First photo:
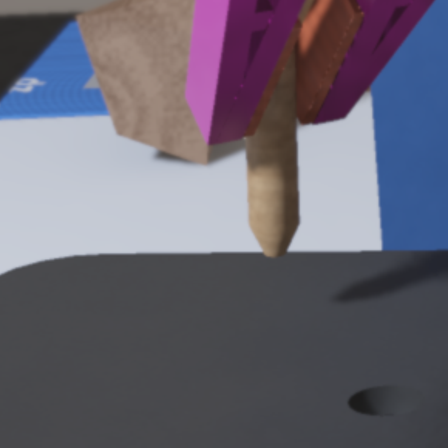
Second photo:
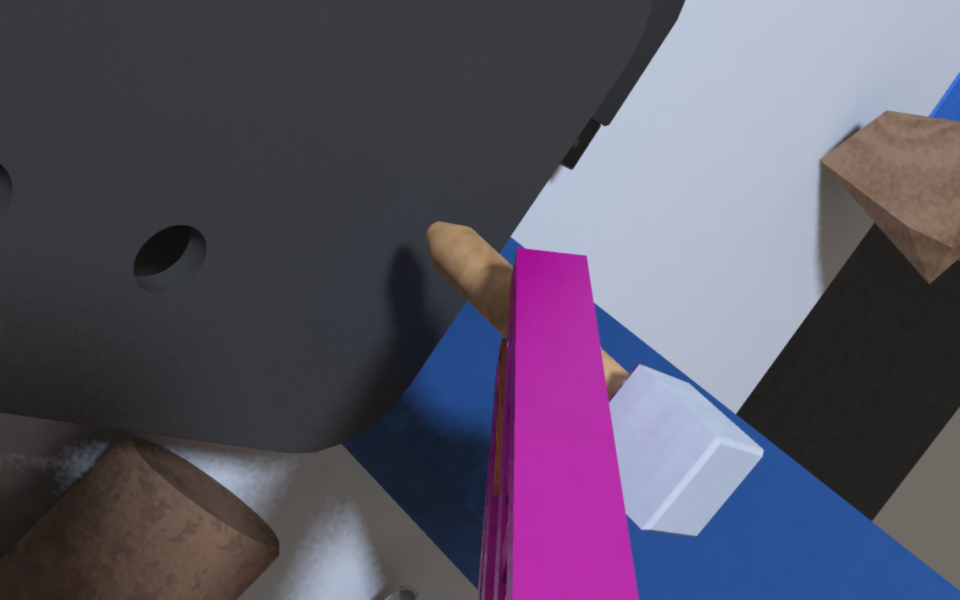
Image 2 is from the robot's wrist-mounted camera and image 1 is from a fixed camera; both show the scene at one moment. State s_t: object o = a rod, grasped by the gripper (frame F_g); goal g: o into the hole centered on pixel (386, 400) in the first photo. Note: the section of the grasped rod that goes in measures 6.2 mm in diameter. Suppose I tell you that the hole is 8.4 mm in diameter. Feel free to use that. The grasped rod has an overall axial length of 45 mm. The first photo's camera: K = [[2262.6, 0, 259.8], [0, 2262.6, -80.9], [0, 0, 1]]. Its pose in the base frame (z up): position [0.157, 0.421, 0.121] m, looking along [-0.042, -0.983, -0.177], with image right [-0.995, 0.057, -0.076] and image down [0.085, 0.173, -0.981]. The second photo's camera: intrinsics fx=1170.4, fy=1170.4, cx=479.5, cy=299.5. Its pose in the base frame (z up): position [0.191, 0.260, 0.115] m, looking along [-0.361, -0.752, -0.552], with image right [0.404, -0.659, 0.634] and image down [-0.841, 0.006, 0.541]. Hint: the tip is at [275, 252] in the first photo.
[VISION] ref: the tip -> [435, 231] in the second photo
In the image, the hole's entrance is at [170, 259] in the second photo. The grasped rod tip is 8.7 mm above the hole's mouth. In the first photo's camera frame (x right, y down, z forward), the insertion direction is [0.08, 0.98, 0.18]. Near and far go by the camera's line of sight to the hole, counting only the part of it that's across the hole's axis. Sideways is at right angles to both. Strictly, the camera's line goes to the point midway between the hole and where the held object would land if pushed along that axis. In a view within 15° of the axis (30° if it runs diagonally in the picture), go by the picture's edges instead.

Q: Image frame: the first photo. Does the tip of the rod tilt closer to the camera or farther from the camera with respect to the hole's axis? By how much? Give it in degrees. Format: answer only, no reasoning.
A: Farther, 2°

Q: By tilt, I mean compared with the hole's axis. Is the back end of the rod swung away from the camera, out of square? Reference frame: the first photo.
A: No

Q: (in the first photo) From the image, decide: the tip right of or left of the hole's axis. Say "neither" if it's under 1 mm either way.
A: Left

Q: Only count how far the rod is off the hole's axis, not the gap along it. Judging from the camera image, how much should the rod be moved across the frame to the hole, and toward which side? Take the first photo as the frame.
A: 11.4 mm toward the right

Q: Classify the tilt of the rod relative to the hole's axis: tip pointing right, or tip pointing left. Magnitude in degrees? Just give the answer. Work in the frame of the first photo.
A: Left, 2°

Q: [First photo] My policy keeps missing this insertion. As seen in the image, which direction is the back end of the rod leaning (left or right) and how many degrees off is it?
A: Right, 2 degrees

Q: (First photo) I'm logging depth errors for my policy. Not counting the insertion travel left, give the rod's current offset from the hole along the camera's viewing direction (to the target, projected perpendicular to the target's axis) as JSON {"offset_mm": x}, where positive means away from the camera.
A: {"offset_mm": 26.3}

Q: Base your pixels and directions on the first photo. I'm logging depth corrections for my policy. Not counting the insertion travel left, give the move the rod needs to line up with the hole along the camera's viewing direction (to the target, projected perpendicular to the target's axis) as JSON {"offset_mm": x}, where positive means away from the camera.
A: {"offset_mm": -26.3}

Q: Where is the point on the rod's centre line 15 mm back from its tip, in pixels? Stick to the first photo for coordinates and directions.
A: [271, 132]

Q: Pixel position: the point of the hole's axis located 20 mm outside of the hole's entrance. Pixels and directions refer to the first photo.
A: [374, 224]

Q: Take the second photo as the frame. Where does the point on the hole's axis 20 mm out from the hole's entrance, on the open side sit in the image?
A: [273, 369]

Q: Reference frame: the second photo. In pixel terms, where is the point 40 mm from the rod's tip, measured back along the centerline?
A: [673, 458]

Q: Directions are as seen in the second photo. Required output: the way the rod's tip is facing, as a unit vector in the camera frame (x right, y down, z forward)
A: [-0.59, -0.57, 0.57]

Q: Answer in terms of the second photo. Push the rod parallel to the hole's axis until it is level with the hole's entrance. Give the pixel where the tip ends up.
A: [390, 193]

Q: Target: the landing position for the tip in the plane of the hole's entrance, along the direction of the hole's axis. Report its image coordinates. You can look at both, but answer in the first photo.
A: [280, 322]

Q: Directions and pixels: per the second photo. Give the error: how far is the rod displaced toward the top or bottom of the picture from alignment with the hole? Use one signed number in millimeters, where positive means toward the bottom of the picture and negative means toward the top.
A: -21.9 mm

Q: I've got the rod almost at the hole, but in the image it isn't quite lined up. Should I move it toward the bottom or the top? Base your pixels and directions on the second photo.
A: bottom
